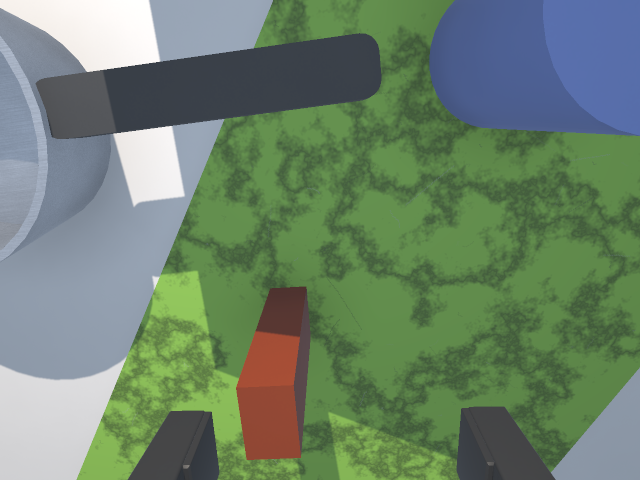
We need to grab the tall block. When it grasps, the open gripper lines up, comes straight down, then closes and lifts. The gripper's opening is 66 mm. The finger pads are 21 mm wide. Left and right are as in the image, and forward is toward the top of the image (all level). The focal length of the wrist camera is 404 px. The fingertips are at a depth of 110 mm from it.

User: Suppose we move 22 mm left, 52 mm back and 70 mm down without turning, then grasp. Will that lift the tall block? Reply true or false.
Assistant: false

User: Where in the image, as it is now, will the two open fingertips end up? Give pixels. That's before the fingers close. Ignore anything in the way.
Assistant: [218, 418] and [356, 417]

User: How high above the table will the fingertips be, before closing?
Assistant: 54 mm
